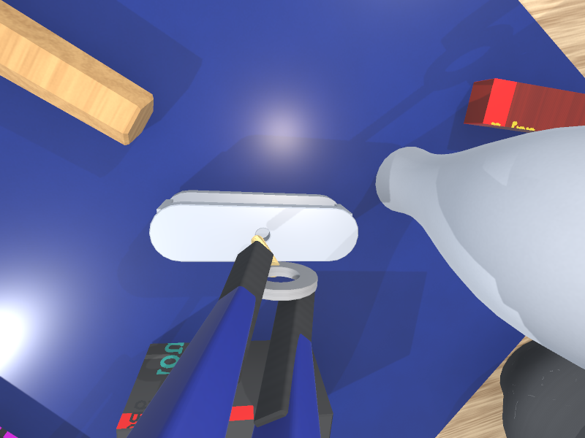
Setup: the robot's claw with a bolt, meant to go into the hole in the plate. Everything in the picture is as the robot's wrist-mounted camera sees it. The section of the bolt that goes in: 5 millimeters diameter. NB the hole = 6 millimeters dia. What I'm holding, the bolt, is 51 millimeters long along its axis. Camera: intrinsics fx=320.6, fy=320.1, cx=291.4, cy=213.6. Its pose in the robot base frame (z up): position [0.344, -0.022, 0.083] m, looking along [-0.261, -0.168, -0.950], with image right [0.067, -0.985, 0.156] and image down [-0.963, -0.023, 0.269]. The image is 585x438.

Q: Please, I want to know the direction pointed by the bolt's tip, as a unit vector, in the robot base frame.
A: [-0.08, 0.10, -0.99]
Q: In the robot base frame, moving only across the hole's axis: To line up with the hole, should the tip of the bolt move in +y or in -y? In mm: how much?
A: -y, 2.6 mm
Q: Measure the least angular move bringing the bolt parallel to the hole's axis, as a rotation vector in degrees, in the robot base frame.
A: [-6, -5, 0]
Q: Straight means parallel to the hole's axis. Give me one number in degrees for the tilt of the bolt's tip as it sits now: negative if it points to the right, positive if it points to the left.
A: +6°
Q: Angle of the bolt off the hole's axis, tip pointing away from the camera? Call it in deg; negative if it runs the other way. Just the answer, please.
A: 4
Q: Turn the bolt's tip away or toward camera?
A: toward
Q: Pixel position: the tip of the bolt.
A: (257, 240)
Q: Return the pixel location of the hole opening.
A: (262, 235)
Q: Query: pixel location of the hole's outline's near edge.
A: (261, 228)
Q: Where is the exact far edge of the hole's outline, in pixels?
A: (264, 242)
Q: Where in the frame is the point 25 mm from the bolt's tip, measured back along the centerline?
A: (268, 261)
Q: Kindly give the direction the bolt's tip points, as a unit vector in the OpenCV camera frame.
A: [-0.26, -0.19, 0.95]
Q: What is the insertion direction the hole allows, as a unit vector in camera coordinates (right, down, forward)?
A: [-0.16, -0.27, 0.95]
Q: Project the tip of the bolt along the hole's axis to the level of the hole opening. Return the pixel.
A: (256, 236)
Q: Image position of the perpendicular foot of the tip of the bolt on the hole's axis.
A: (263, 239)
